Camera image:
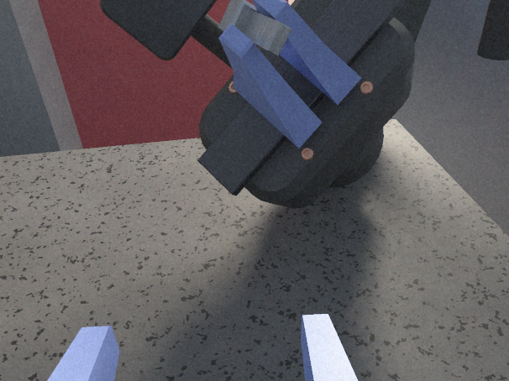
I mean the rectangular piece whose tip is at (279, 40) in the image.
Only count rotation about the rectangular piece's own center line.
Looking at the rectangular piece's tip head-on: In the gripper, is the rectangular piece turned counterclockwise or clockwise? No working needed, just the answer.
counterclockwise
